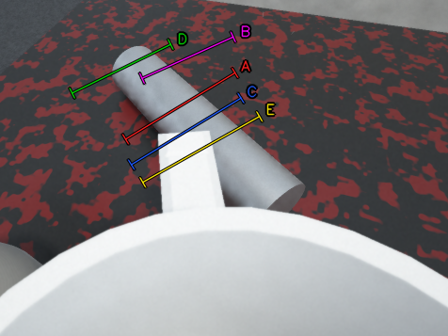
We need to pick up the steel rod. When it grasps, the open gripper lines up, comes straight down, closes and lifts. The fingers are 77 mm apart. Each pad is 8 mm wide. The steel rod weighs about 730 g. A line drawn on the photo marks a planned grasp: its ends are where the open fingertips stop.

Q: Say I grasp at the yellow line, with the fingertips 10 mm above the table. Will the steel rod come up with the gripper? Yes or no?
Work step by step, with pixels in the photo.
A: Open fingertips: (142, 182) and (259, 116)
Way in: clear.
The fingers overlap it by 21 mm from their tips.
Width at the pads: 30 mm
Once gripped, the pads press on it head-on.
Weight: about 730 g
Center of mass: (191, 125), 12 mm horizontally from the middle of where it's gripped
The pads can hold that.
Answer: Yes
